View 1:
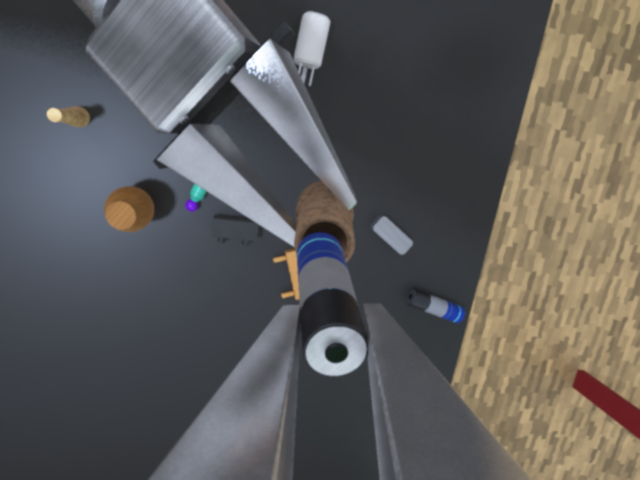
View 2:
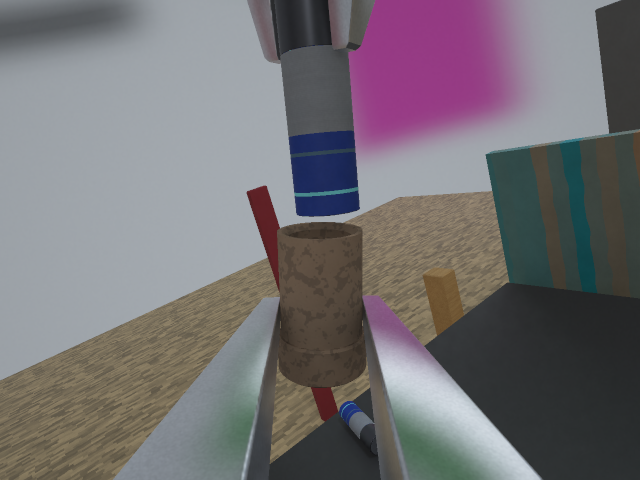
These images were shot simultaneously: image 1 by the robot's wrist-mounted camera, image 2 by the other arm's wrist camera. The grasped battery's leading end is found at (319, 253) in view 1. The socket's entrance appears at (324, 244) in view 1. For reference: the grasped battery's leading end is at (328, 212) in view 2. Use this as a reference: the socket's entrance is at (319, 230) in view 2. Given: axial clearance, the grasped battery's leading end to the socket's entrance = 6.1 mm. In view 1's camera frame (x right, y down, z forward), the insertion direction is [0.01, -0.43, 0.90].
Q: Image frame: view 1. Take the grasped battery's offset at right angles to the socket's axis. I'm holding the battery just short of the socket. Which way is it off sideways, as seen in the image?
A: Left.

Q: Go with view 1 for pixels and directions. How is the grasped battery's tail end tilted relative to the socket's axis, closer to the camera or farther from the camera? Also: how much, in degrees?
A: Closer, 0.8°

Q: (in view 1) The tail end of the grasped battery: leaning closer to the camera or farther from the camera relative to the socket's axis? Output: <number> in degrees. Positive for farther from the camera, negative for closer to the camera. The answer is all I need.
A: -0.8

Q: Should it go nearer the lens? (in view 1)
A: Yes

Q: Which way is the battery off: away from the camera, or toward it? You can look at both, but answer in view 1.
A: away

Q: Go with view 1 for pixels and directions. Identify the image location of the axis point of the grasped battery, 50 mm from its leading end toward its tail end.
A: (330, 315)

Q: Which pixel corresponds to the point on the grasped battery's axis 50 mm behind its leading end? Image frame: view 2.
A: (313, 50)

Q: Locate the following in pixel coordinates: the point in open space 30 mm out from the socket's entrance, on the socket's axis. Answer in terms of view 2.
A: (318, 137)

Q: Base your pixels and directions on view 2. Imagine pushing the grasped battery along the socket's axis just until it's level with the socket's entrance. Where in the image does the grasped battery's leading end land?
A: (328, 230)

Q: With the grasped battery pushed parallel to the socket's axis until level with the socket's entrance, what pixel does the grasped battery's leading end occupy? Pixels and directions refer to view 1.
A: (319, 247)

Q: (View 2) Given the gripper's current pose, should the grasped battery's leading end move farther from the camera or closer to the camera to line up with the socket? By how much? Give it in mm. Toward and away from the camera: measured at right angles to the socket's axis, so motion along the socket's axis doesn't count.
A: 0 mm

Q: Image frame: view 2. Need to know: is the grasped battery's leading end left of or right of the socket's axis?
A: Right

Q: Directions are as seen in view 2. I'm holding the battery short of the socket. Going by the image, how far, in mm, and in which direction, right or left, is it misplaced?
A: 3 mm, right
